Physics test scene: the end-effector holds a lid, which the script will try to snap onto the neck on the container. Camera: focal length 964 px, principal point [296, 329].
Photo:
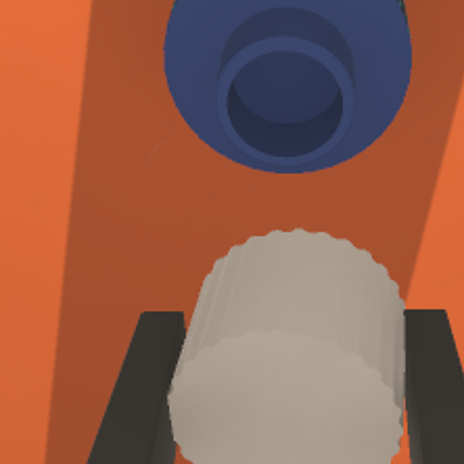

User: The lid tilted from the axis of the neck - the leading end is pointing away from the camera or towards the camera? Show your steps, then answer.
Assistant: If it were straight, the lid would be seen about 39° from end-on
It's seen about 37° from end-on
Its tail end leans 39 - 37 = 2° towards the camera, so its leading end points away from the camera
Final answer: Away
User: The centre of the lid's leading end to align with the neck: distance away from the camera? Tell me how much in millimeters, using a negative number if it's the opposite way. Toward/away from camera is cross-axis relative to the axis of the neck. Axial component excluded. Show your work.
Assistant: Leading end at [301, 318], neck at [285, 106]
Gap along the axis ≈ 51.4 mm
Pushed straight on, it lands at [305, 154]
Its miss has a component of 47.4 px away from the camera
Scale that way ≈ 4.59 px/mm
Offset = 47.4 / 4.59 = 10.3 mm
Final answer: -10.3
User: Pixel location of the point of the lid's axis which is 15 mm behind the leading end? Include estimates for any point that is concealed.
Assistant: [291, 379]
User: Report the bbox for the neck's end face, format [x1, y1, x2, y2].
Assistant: [217, 41, 352, 165]
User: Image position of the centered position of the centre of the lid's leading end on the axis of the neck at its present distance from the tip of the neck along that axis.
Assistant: [275, 264]
